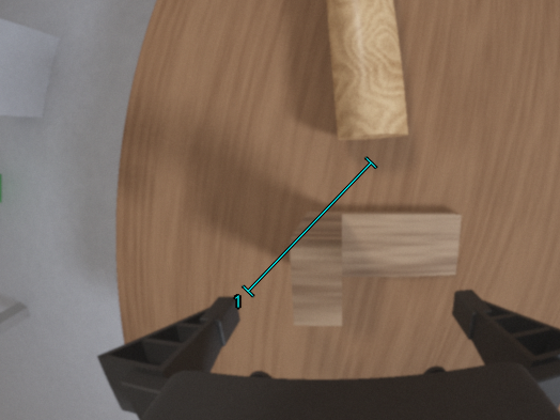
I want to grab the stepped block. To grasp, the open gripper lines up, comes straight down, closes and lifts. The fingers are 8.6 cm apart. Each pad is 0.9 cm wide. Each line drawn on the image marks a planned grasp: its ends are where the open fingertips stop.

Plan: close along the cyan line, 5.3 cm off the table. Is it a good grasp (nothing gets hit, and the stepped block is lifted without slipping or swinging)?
No.
